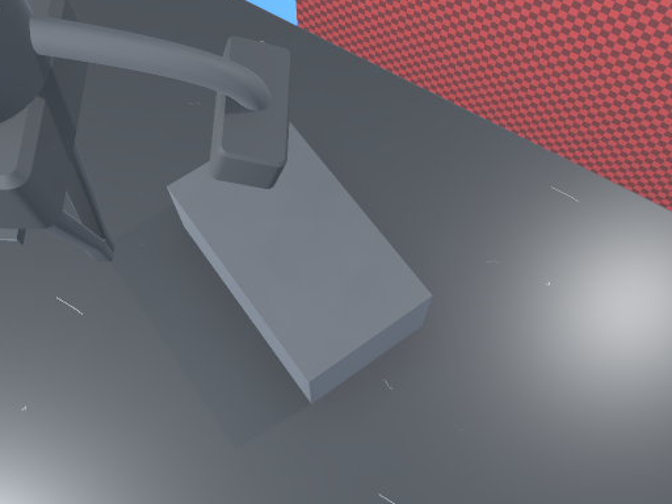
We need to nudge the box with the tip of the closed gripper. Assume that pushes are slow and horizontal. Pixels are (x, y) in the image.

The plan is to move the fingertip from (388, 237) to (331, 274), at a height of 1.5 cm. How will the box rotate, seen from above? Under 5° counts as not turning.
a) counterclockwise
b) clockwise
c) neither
b
